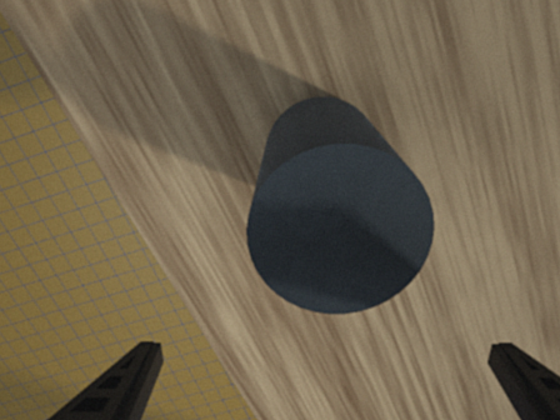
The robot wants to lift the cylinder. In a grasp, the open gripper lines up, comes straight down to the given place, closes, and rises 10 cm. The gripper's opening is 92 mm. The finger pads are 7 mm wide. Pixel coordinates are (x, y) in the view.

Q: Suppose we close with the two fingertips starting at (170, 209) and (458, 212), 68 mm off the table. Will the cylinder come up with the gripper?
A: Yes.
